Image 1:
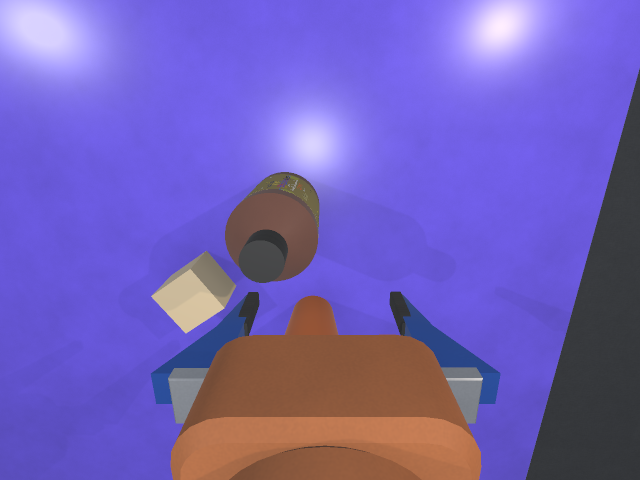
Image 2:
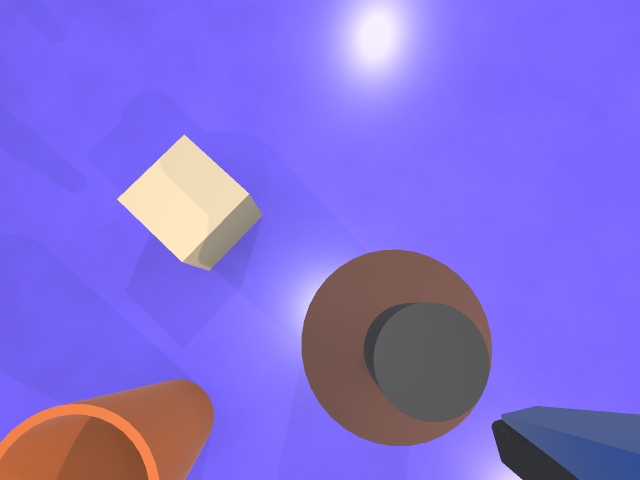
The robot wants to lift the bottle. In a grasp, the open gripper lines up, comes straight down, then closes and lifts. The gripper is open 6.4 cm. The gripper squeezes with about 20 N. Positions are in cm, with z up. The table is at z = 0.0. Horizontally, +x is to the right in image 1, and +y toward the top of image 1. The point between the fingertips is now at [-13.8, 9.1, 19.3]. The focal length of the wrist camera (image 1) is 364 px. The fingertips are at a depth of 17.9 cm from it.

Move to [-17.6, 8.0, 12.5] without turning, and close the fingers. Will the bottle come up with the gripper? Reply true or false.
false

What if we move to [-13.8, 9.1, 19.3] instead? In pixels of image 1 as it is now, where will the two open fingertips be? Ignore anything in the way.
[259, 298] and [389, 297]

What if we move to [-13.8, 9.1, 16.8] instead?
[266, 277] and [381, 277]

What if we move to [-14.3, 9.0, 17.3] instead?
[256, 282] and [373, 282]

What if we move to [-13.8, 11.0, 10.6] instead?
[278, 217] and [369, 216]

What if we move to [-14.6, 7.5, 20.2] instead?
[241, 337] and [373, 337]

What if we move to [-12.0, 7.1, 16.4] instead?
[300, 306] and [409, 306]

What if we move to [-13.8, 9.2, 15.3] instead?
[270, 266] and [377, 265]

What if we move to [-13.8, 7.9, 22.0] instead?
[251, 353] and [399, 352]
